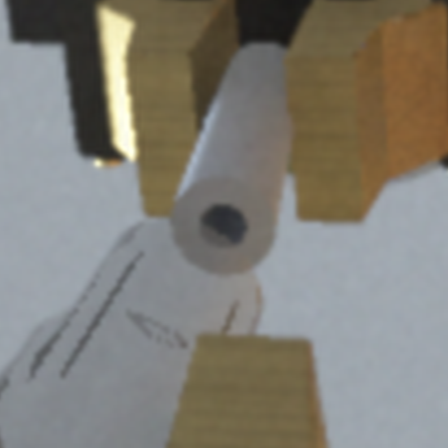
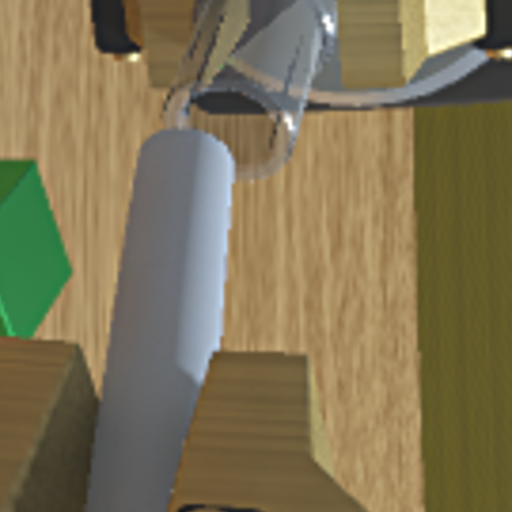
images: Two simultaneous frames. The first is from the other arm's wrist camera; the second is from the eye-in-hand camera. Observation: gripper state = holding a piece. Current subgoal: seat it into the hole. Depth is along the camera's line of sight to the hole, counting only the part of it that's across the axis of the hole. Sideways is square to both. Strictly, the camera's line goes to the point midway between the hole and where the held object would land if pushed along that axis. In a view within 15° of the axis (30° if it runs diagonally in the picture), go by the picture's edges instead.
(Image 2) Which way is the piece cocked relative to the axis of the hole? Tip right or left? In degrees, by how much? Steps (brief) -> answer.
Tip at (185, 164)
30 mm back along its center line: (160, 385)
If it were straight, that would be at (114, 370)
The difference has a component of 48.4 px right
At about 11.02 px/mm, that's 48.4 / 11.02 = 4.4 mm
Its rear end leans asin(4.4 / 30) = 8° that way, so its tip points left
Answer: 8° left
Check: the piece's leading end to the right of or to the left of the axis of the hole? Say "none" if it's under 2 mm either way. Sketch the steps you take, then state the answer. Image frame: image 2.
Tip at (185, 164), hole at (227, 131)
Gap along the axis ≈ 9.4 mm
Pushed straight in, it lands at (204, 112)
Its miss has a component of 27.7 px left
Scale that way ≈ 8.66 px/mm
Offset = 27.7 / 8.66 = 3.2 mm
Answer: left
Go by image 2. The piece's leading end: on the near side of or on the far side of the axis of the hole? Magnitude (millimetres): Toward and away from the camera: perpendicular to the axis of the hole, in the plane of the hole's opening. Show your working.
Image 2: tip at (185, 164), hole at (227, 131)
Image 1: tip at (223, 226), hole at (181, 292)
Let g be the gap along the axis, d the offset away from image 2's camera, and s the offset to the right in image 2
s ≈ -3.2 mm
In image 2 it looks 4.9 mm out along the axis: 0.65 g + 0.76 d + 0.01 s = 4.9
In image 1 it looks 7.9 mm out along the axis: 0.52 g - 0.48 d - 0.71 s = 7.9
Solving: g = 9.4 mm, d = -1.5 mm
Answer: 1.5 mm to the near side
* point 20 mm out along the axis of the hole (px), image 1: (226, 208)
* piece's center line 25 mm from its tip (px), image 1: (244, 151)
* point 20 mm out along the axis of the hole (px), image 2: (188, 249)
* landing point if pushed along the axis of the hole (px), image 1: (201, 267)
